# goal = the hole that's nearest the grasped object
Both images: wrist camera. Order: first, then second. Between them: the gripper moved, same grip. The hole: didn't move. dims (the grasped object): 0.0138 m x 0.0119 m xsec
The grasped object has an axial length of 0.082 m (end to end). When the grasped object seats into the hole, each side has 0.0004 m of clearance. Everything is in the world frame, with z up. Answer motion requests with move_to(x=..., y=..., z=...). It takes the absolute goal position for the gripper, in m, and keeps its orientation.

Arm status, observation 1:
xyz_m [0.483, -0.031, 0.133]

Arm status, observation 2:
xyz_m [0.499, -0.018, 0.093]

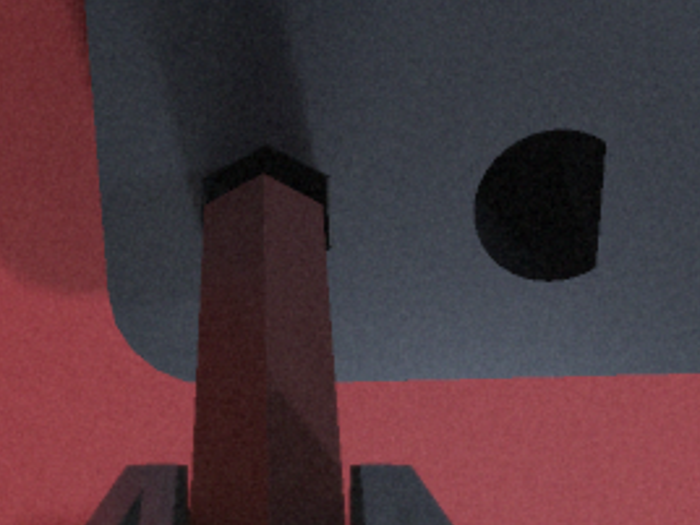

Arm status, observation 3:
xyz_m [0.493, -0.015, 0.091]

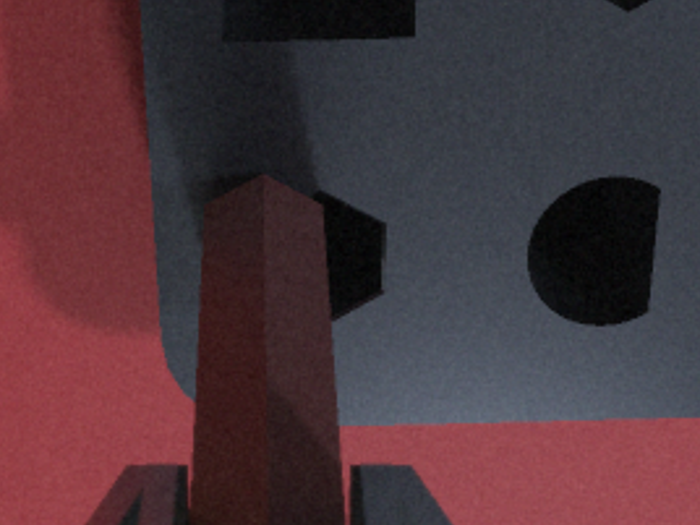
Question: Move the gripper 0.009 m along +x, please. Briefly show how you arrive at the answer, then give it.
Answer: Now at [0.493, -0.015, 0.091]
Move by [0.009, 0.000, 0.000]
x: 0.493 + 0.009 = 0.502
y: -0.015 + 0.000 = -0.015
z: 0.091 + 0.000 = 0.091
Answer: move_to(x=0.502, y=-0.015, z=0.091)
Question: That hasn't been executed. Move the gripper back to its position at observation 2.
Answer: move_to(x=0.499, y=-0.018, z=0.093)
